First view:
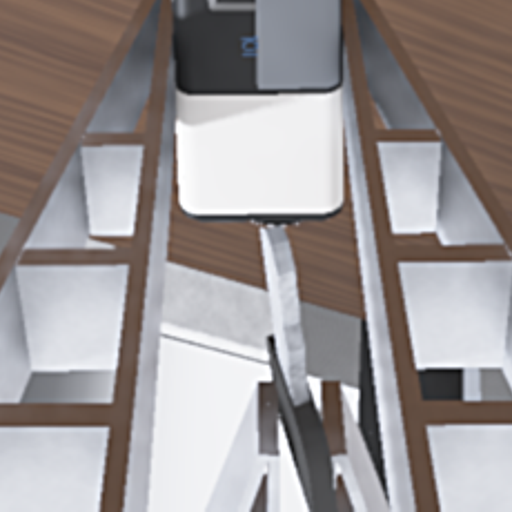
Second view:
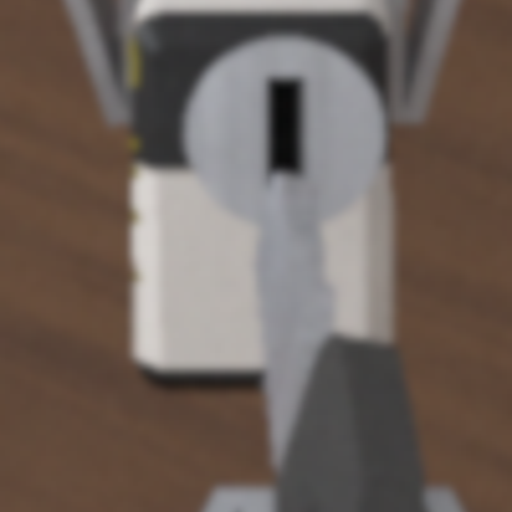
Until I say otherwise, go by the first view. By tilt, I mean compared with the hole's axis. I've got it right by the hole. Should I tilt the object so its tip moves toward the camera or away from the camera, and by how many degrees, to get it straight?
Tip away from the camera, 10°

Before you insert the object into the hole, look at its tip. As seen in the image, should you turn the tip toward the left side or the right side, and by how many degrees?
The right side, 4 degrees

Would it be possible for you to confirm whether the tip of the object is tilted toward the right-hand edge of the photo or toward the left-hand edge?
It is tilted toward the left-hand edge.

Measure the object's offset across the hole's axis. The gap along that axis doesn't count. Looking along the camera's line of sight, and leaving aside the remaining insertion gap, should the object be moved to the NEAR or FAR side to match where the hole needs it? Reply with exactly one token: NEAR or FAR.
NEAR
